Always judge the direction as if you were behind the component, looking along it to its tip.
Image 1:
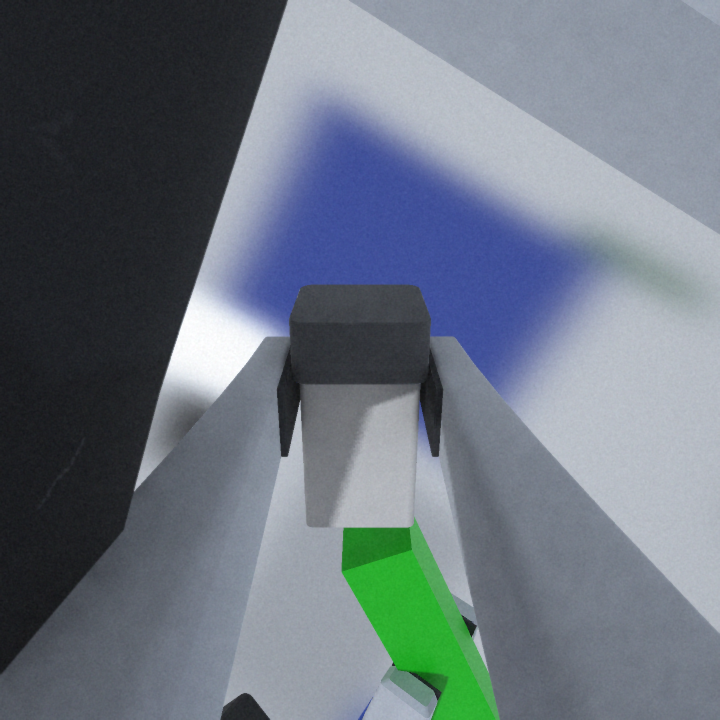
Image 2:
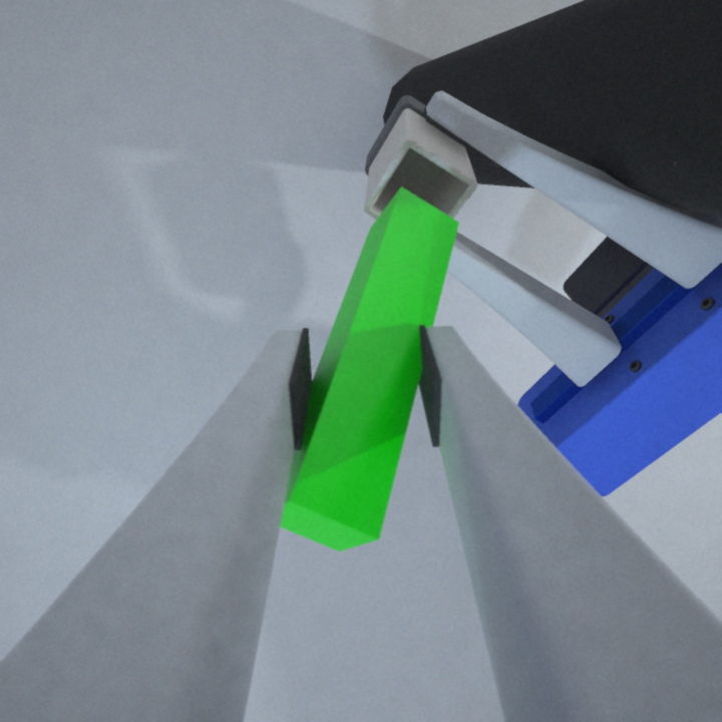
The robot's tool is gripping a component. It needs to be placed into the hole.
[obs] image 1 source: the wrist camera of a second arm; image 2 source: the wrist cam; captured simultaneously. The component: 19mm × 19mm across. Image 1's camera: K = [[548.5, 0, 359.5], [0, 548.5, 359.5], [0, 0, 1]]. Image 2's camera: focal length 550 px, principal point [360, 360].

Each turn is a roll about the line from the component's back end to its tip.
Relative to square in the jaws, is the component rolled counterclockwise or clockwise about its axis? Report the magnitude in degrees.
Clockwise, 28 degrees
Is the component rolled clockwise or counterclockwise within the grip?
Clockwise
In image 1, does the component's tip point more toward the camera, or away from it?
Toward
